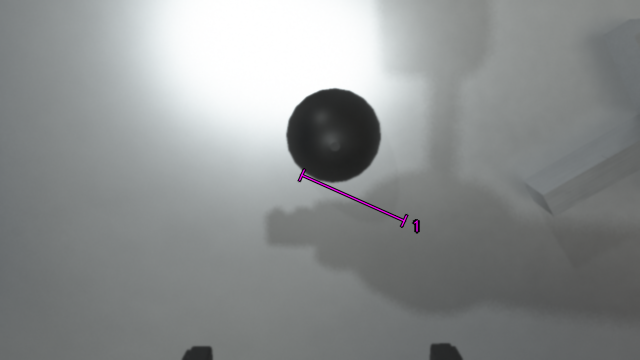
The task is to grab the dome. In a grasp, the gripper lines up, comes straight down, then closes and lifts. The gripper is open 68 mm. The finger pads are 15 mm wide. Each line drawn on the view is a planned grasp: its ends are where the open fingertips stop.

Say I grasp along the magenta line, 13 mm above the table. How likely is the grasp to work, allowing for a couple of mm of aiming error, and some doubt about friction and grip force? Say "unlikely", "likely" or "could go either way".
unlikely
